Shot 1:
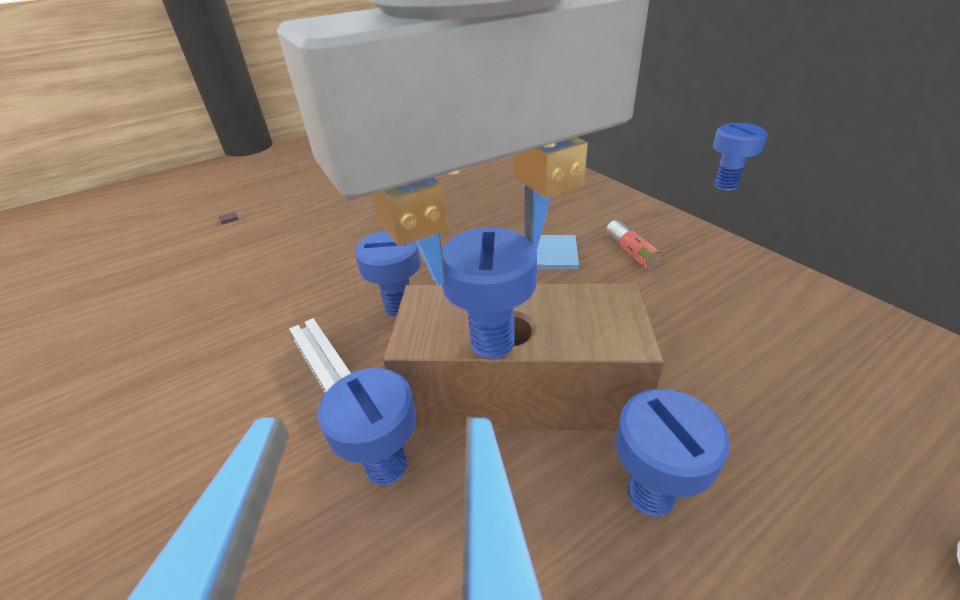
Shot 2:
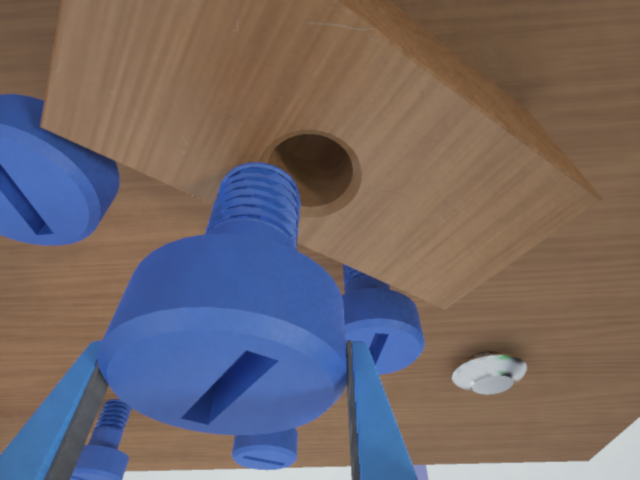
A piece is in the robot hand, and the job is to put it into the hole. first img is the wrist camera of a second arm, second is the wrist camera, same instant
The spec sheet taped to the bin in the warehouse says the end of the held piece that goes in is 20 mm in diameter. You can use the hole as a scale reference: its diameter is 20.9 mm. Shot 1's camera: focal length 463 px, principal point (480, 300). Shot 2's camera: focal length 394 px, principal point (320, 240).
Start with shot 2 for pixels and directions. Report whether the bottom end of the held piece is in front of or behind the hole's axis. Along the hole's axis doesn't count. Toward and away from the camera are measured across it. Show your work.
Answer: Shot 2: tip at (260, 194), hole at (309, 177)
Shot 1: tip at (492, 343), hole at (509, 327)
Let g be the gap along the axis, d the offset away from shot 2's camera, and s the offset to the right in shot 2
s ≈ -11.3 mm
In shot 2 it looks 4.6 mm out along the axis: 0.57 g + 0.82 d + 0.09 s = 4.6
In shot 1 it looks -7.0 mm out along the axis: 0.73 g - 0.63 d + 0.26 s = -7.0
Solving: g = 0.2 mm, d = 6.7 mm
=> behind
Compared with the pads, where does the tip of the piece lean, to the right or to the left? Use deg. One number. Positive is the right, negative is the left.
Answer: 0
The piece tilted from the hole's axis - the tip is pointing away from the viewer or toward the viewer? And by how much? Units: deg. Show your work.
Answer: Tip at (260, 194)
50 mm back along its center line: (224, 390)
If it were straight, that would be at (224, 390)
The difference has a component of 0.0 px away from the viewer
At about 2.97 px/mm, that's 0.0 / 2.97 = 0.0 mm
Its tail end leans asin(0.0 / 50) = 0° that way
=> 0 degrees
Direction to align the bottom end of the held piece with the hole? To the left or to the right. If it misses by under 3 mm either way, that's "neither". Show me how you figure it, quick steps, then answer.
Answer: Tip at (260, 194), hole at (309, 177)
Gap along the axis ≈ 0.1 mm
Pushed straight in, it lands at (260, 194)
Its miss has a component of 46.7 px to the left
Scale that way ≈ 4.15 px/mm
Offset = 46.7 / 4.15 = 11.3 mm
=> right
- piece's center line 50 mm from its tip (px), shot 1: (487, 250)
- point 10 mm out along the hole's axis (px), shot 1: (509, 311)
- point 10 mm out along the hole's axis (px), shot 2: (308, 203)
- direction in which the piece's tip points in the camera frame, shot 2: [0.00, -0.69, 0.73]
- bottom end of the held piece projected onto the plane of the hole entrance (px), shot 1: (492, 343)
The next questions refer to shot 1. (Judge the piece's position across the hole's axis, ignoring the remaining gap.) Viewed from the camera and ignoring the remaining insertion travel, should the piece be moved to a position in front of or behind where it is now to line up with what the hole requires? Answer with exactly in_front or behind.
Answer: behind
